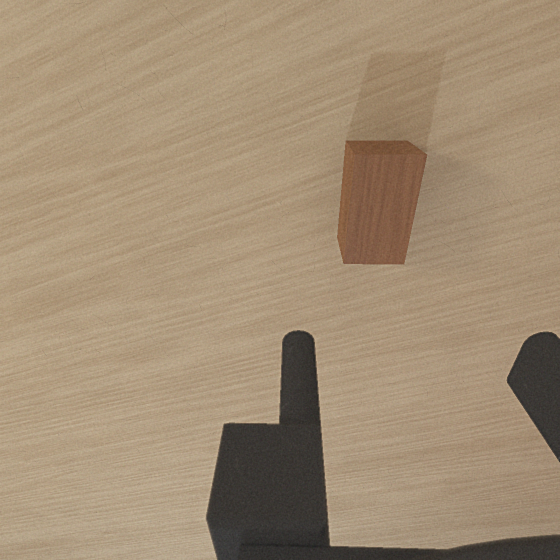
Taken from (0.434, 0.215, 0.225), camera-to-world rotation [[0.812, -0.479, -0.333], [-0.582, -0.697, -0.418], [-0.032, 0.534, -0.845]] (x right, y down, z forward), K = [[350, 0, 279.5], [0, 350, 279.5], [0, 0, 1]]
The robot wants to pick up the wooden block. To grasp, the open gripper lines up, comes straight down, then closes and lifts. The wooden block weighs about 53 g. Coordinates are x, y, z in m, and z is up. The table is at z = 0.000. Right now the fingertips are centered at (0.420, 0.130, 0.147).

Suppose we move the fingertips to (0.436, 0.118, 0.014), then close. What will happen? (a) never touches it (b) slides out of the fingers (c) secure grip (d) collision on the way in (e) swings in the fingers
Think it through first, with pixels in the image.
Open fingertips: (335, 207) and (432, 206)
Their height above the table: 0.014 m
Way in: clear.
The fingers overlap it by 0.023 m from their tips.
Width at the pads: 0.036 m
Once gripped, the pads press on it head-on.
Weight: about 53 g
Center of mass: (375, 202), 0.004 m horizontally from the middle of where it's gripped
The pads can hold that.
Answer: c

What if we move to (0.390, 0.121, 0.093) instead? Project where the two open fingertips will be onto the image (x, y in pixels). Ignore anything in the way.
(265, 313) and (393, 314)
